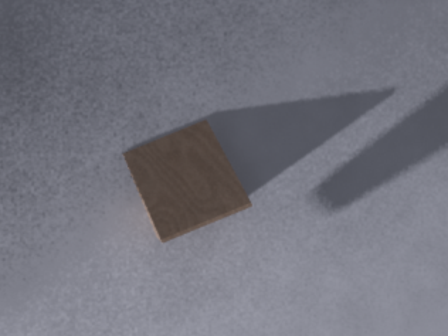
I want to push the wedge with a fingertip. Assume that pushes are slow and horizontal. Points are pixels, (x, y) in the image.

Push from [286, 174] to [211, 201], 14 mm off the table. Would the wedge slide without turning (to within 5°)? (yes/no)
no
